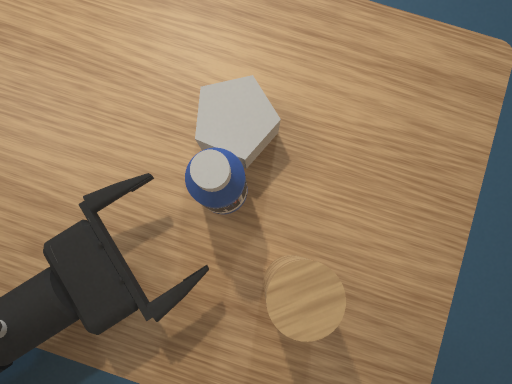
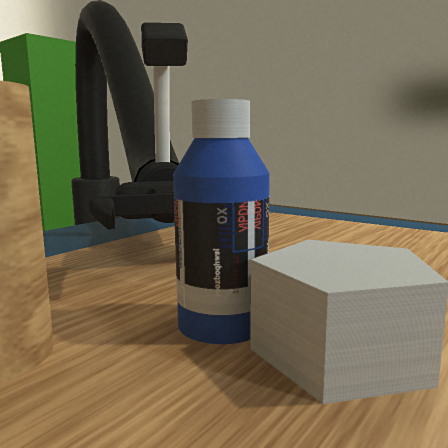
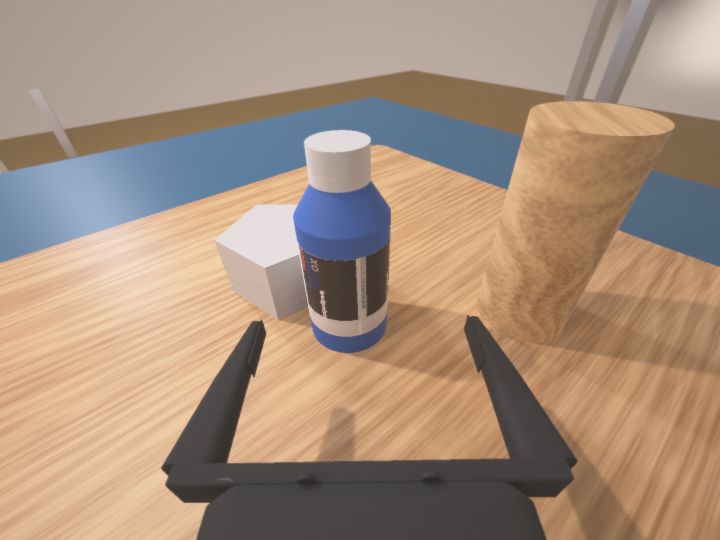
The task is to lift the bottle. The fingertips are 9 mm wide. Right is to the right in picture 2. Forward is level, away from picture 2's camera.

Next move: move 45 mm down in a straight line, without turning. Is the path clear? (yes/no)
no
